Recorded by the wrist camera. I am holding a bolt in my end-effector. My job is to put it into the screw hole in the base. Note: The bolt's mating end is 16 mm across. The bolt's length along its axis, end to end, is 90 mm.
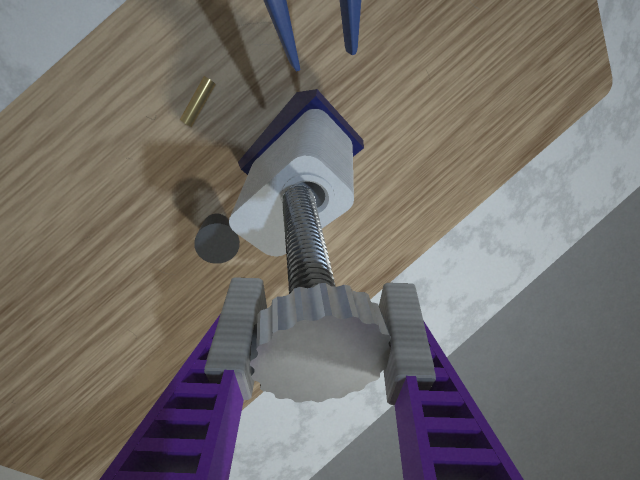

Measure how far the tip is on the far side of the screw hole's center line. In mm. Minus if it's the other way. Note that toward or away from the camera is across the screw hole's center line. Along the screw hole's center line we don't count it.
-2.5

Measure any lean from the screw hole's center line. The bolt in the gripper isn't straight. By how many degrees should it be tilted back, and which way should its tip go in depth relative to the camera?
8°, tip toward the camera

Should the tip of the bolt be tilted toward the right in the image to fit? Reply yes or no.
yes

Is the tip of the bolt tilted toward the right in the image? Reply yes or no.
no

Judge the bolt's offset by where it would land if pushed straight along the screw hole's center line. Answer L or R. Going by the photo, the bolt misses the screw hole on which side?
L
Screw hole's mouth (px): (308, 198)
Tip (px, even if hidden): (298, 198)
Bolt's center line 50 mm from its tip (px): (308, 265)
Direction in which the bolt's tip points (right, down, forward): [-0.14, -0.58, 0.80]
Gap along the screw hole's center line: 5.5 mm
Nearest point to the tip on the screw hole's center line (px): (307, 204)
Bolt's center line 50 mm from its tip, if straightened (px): (283, 276)
